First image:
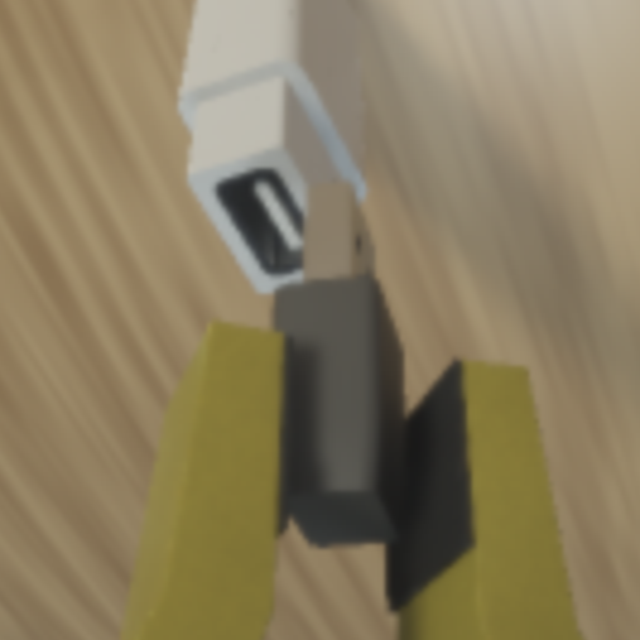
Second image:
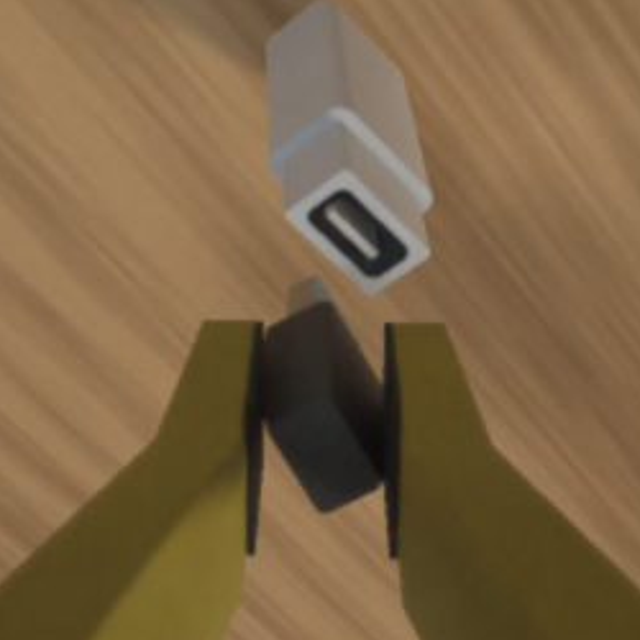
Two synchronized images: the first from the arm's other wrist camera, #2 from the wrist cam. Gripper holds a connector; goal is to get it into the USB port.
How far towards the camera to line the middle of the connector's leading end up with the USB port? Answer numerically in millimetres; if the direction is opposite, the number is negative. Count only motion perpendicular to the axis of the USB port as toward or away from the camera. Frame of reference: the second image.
7.9

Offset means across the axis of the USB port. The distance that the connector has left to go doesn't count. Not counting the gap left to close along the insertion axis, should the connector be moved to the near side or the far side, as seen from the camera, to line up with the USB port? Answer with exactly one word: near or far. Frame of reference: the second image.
near

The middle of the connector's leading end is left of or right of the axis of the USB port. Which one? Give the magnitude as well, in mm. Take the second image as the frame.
Left, 5.6 mm

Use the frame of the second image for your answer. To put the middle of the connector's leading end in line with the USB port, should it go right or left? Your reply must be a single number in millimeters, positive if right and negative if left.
5.6

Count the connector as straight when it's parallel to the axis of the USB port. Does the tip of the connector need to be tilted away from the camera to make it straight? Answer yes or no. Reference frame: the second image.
no

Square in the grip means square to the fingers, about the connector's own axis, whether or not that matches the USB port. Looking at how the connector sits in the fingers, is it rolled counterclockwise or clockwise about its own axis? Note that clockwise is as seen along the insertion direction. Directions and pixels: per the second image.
Counterclockwise

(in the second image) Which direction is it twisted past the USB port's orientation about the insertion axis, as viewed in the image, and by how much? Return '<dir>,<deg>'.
clockwise,11.1

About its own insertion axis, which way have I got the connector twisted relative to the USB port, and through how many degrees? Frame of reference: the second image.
Clockwise, through 11.1 degrees.

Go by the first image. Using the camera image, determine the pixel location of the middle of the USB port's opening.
(270, 223)

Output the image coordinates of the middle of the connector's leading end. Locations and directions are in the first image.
(340, 216)

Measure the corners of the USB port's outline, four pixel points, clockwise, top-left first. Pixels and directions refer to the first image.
(223, 188), (267, 175), (316, 256), (274, 269)

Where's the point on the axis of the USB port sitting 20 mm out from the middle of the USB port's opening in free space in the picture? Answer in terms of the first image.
(264, 358)

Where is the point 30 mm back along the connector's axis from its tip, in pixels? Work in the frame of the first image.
(340, 492)

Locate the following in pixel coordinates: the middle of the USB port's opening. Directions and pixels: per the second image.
(358, 234)

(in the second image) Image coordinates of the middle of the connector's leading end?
(324, 316)

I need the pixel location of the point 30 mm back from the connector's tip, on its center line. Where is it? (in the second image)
(324, 442)

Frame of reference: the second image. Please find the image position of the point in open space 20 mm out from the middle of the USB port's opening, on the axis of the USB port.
(372, 333)

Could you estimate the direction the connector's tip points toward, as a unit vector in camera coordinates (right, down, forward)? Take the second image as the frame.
[0.04, -0.24, 0.97]

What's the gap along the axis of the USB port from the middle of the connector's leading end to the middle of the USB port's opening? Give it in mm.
6.6 mm

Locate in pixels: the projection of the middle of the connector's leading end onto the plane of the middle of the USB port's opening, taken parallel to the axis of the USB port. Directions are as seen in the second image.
(322, 285)

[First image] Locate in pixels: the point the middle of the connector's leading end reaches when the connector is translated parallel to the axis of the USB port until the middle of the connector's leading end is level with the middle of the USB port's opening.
(339, 175)
